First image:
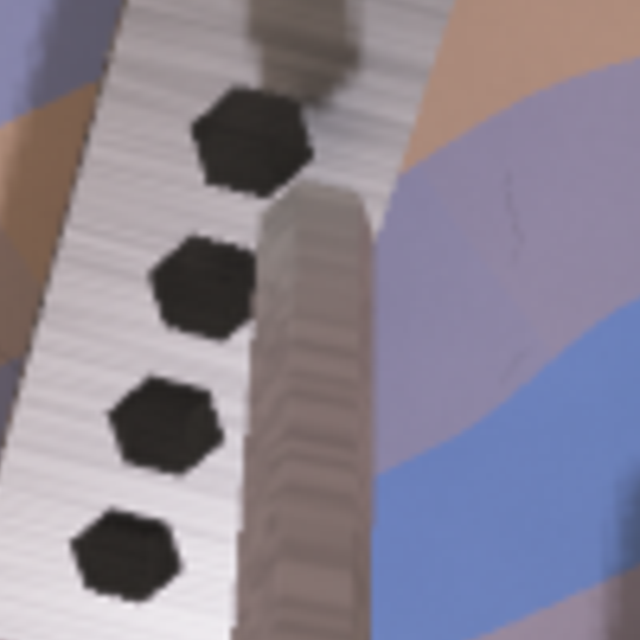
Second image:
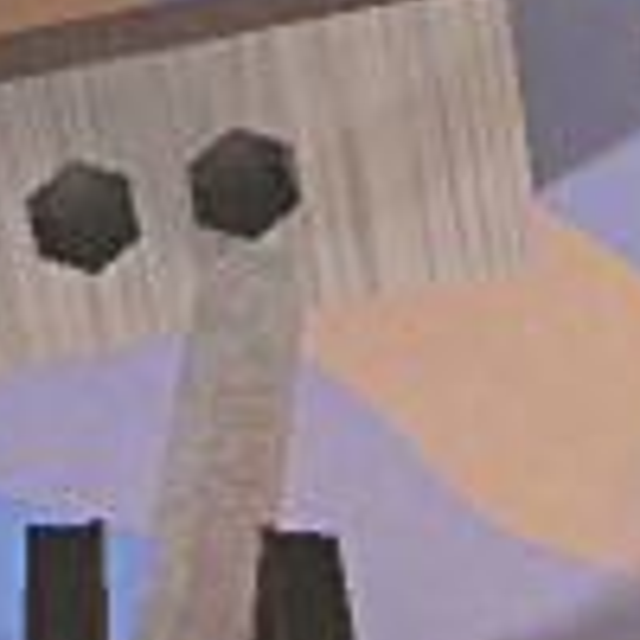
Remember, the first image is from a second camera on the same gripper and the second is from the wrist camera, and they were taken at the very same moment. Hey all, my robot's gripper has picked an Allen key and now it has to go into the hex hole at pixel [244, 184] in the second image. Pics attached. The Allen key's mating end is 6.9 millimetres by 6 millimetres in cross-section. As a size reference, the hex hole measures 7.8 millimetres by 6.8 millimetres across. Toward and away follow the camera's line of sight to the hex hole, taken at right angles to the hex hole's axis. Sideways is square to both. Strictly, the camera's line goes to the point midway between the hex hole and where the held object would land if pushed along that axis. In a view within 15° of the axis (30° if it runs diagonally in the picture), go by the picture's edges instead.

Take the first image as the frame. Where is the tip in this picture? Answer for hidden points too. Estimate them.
x=317, y=221
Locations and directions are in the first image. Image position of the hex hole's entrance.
x=252, y=142
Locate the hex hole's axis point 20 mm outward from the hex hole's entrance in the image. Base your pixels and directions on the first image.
x=246, y=294
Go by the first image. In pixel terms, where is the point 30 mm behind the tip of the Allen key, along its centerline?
x=303, y=593
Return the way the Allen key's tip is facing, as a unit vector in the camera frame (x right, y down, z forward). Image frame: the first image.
[0.04, -0.52, 0.85]
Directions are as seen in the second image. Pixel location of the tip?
x=252, y=288
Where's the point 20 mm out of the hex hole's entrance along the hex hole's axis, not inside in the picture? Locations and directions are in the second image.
x=292, y=300
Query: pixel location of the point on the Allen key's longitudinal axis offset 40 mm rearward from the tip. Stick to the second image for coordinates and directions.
x=202, y=610
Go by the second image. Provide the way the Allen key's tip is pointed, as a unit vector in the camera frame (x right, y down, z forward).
[0.05, -0.55, 0.83]
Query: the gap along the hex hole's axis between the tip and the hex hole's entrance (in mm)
6.3 mm
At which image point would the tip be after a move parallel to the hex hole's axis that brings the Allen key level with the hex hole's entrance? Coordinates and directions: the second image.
x=238, y=252
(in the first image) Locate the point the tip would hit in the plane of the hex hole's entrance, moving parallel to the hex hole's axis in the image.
x=316, y=176
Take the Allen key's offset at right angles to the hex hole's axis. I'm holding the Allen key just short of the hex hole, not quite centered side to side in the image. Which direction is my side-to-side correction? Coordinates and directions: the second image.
Rightward.
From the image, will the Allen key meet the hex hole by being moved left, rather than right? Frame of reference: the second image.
No
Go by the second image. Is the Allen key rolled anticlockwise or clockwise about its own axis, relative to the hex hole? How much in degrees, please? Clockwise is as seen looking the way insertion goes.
Anticlockwise, 2 deg
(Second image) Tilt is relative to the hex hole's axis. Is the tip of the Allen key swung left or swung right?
It's swung right.
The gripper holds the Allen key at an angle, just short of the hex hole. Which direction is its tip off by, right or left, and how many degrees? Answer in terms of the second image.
Right, 12 degrees
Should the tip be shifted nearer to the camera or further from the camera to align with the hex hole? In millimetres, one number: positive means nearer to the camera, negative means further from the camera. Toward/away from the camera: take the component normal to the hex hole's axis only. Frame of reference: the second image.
4.0
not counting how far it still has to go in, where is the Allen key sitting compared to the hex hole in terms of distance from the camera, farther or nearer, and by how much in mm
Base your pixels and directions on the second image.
farther, 4.0 mm
